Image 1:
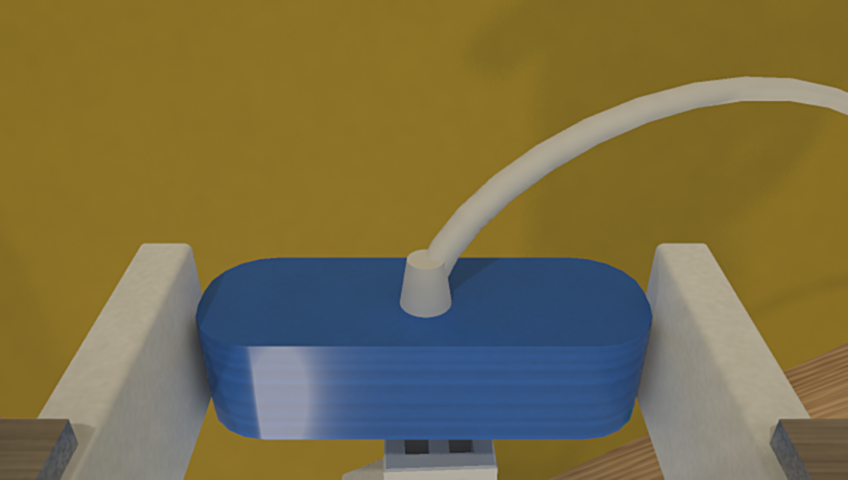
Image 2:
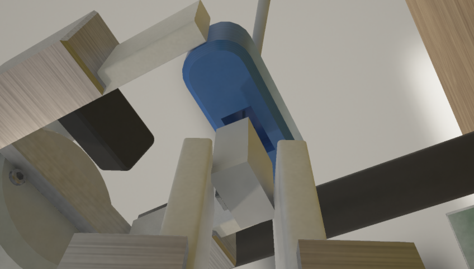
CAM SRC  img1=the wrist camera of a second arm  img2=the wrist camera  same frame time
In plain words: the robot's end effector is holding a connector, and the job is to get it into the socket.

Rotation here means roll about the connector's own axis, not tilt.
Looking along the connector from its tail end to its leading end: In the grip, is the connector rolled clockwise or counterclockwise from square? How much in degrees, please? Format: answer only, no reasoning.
Counterclockwise, 25°
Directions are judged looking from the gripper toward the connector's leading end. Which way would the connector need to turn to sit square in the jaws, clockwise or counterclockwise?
Clockwise
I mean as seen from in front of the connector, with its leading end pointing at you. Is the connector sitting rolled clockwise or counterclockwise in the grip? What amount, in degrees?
Clockwise, 25°
